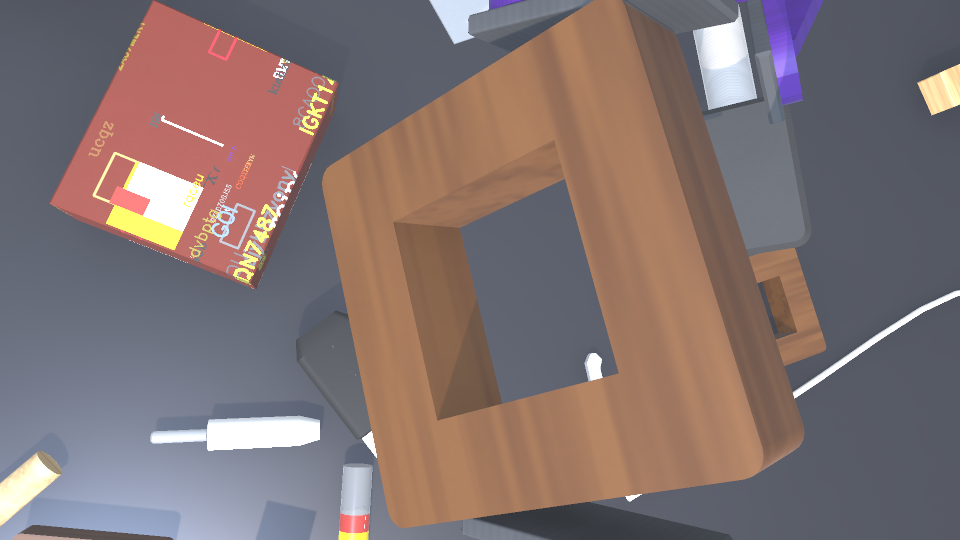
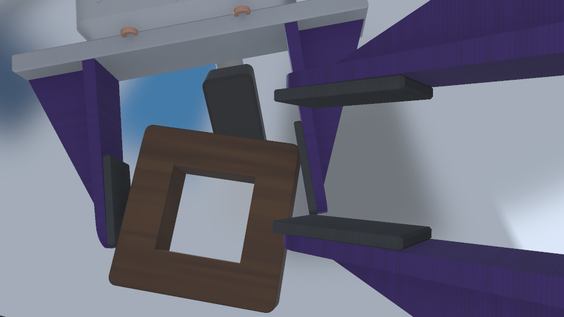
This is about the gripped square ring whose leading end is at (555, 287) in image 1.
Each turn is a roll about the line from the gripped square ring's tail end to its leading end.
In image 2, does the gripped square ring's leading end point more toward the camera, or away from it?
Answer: Toward
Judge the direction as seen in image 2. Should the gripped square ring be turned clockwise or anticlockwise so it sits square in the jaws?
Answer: Anticlockwise
